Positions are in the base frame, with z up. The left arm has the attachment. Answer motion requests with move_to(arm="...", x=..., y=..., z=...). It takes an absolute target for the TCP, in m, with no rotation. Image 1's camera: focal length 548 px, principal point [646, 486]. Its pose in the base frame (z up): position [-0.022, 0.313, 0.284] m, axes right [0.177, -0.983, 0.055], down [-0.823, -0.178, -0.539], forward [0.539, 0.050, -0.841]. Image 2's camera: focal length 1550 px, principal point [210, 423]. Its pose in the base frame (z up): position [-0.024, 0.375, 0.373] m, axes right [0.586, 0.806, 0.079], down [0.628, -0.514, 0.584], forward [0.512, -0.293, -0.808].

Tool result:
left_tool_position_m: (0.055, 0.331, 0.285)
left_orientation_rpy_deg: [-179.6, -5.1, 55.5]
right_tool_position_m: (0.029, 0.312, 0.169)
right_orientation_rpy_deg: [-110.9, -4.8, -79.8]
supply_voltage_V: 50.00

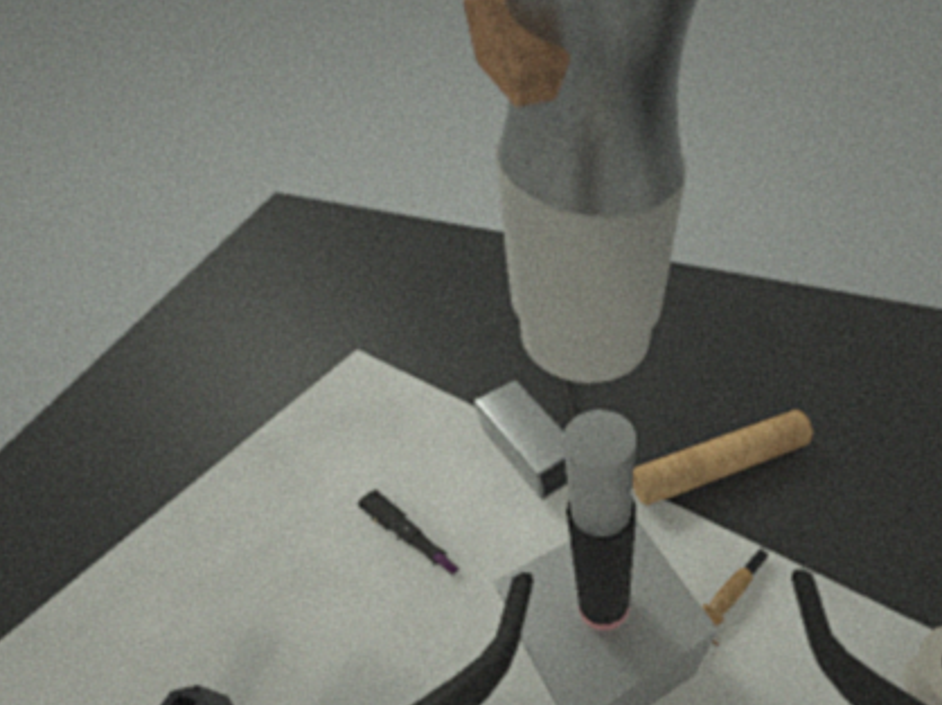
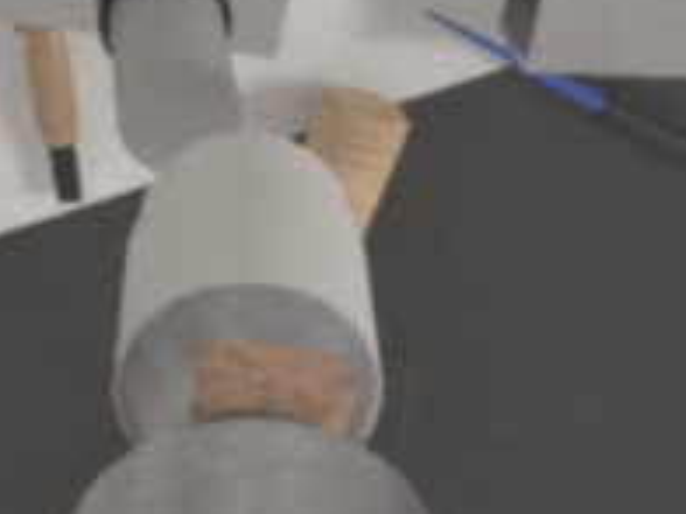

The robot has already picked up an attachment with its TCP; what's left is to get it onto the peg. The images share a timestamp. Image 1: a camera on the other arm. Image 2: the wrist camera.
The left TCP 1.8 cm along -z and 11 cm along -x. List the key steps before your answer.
Now at (0.055, 0.331, 0.285)
Move by (-0.110, 0.000, -0.018)
x: 0.055 - 0.110 = -0.055
y: 0.331 + 0.000 = 0.331
z: 0.285 - 0.018 = 0.267
Answer: move_to(arm="left", x=-0.055, y=0.331, z=0.267)
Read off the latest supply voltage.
50.00 V
